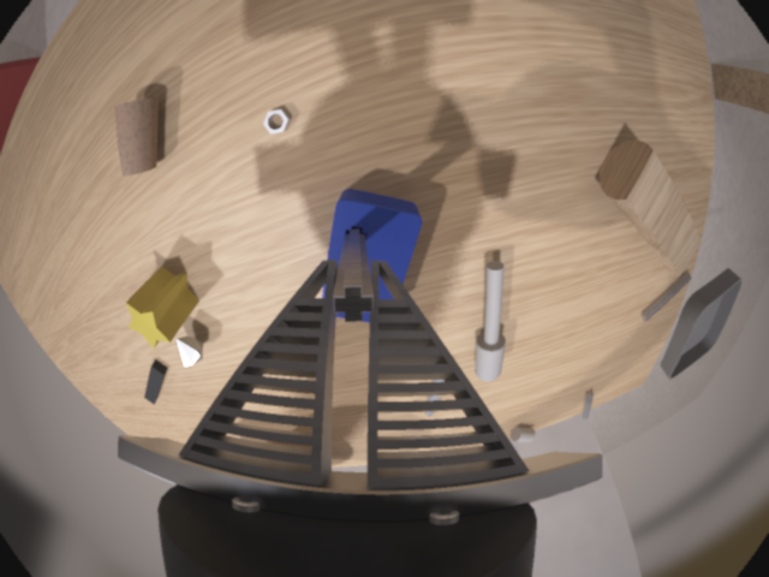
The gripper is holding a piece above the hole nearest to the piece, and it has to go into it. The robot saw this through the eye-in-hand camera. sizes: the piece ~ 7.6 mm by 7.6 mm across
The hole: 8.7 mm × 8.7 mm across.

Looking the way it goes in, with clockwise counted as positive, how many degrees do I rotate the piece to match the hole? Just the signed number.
+12
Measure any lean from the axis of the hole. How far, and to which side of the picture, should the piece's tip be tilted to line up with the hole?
2° to the right
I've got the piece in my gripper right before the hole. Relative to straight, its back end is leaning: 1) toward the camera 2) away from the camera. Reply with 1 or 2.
1
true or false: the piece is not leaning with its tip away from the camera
false
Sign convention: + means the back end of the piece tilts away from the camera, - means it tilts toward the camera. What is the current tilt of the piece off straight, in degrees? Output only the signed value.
-13
